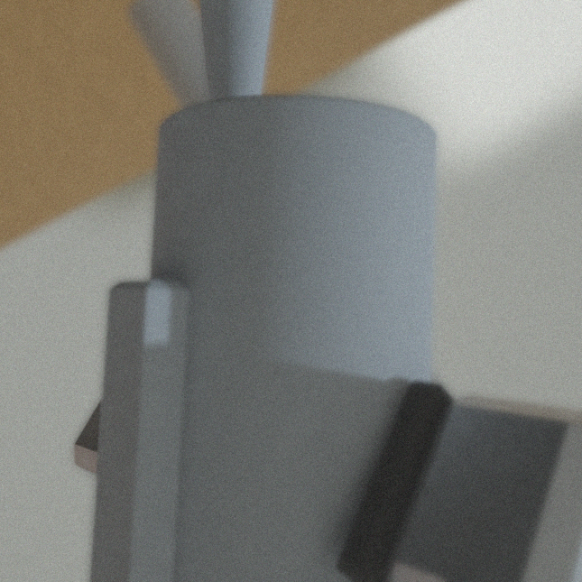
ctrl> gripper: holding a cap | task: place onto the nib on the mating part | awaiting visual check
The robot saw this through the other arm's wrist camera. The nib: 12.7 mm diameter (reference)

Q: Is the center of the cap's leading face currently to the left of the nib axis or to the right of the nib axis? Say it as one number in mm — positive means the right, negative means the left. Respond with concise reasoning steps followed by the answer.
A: Leading end at (295, 134), nib at (234, 107)
Gap along the axis ≈ 4.0 mm
Pushed straight on, it lands at (295, 74)
Its miss has a component of 60.7 px to the right
Scale that way ≈ 14.26 px/mm
Offset = 60.7 / 14.26 = 4.3 mm
Final answer: 4.3
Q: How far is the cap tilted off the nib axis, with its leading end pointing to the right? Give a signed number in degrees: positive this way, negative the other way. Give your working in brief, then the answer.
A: Leading end at (295, 134)
20 mm back along its center line: (280, 450)
If it were straight, that would be at (292, 450)
The difference has a component of 11.7 px to the left
At about 16.15 px/mm, that's 11.7 / 16.15 = 0.7 mm
Its tail end leans asin(0.7 / 20) = 2° that way, so its leading end points to the right
Final answer: 2
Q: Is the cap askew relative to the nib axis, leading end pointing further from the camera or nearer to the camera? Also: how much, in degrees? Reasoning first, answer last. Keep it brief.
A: If it were straight, the cap would be seen about 76° from end-on
It's seen about 76° from end-on
Its tail end leans 76 - 76 = 0°
Final answer: 0°
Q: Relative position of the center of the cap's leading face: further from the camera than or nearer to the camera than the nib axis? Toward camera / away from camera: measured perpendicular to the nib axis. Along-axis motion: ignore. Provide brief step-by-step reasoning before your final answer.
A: Leading end at (295, 134), nib at (234, 107)
Gap along the axis ≈ 4.0 mm
Pushed straight on, it lands at (295, 74)
Its miss has a component of 32.2 px nearer to the camera
Scale that way ≈ 4.22 px/mm
Offset = 32.2 / 4.22 = 7.6 mm
Final answer: nearer
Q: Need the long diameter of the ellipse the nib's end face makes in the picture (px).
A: 50
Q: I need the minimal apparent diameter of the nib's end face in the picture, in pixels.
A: 14
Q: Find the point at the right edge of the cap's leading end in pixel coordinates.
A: (434, 139)
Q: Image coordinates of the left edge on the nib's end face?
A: (209, 107)
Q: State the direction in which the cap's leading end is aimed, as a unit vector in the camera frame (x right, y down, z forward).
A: [0.05, -0.99, 0.09]
